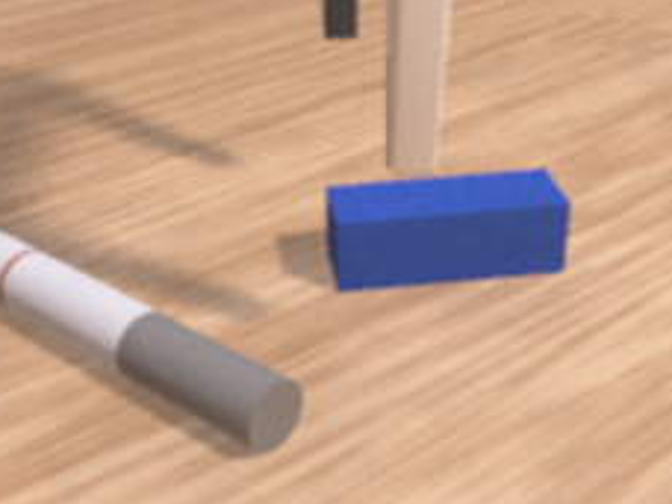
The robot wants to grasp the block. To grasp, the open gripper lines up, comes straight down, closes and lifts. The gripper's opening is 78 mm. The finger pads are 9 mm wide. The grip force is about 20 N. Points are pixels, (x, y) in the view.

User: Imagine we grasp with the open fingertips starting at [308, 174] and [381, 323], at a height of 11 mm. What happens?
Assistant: It's held firmly, and lifts cleanly.
